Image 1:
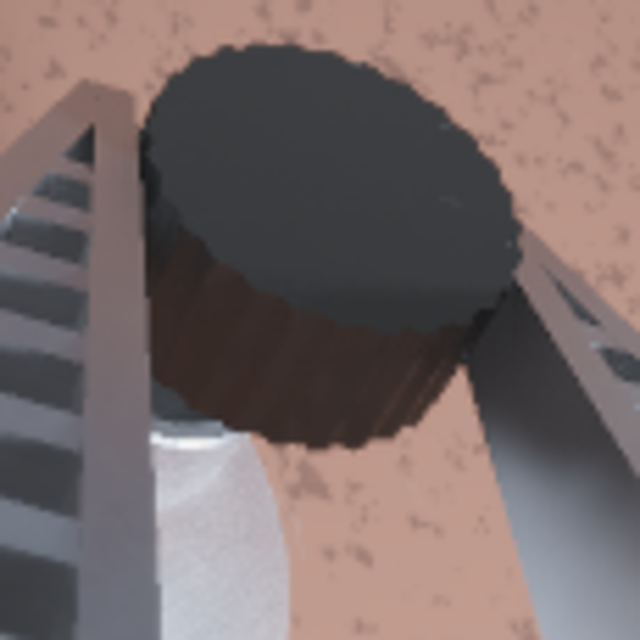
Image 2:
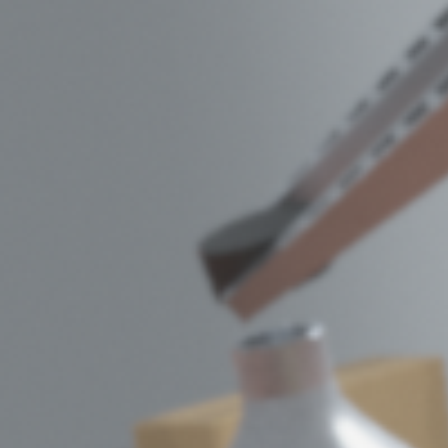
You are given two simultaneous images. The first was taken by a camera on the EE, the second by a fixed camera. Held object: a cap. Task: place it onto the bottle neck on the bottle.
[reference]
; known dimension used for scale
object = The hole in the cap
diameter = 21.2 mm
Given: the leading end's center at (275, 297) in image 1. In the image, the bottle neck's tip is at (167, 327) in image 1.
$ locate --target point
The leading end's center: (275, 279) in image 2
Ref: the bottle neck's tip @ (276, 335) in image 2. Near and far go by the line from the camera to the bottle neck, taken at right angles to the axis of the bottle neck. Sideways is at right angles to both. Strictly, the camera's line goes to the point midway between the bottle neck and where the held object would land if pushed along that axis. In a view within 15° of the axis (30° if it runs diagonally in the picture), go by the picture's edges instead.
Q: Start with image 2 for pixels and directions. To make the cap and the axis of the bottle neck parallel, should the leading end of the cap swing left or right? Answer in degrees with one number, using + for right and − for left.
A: -7.9
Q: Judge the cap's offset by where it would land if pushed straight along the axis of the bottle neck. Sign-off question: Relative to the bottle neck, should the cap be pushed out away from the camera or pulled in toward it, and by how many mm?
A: In toward the camera, 4.4 mm
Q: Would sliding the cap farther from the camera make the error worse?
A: Yes
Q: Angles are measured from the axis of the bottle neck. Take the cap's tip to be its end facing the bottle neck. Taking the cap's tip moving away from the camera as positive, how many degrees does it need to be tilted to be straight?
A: -5.5°
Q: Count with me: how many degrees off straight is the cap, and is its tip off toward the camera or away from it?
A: 5.5 degrees, away from the camera.
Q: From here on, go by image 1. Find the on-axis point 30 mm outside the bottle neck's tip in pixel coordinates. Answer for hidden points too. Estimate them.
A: (345, 79)
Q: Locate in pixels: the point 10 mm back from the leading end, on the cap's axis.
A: (327, 197)
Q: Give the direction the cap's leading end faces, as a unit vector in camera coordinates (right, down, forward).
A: [-0.29, 0.69, 0.66]
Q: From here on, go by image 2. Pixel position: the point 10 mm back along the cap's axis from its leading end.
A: (259, 235)
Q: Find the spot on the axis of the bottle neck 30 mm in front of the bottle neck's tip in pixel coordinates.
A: (246, 193)
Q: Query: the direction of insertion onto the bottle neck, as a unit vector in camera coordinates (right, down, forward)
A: [0.20, 0.97, 0.15]
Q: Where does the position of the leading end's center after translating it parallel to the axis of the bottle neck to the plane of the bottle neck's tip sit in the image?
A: (285, 329)
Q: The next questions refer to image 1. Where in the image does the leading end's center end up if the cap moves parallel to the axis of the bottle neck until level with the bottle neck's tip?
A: (216, 373)
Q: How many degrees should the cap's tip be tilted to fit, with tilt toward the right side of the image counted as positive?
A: -7.7°
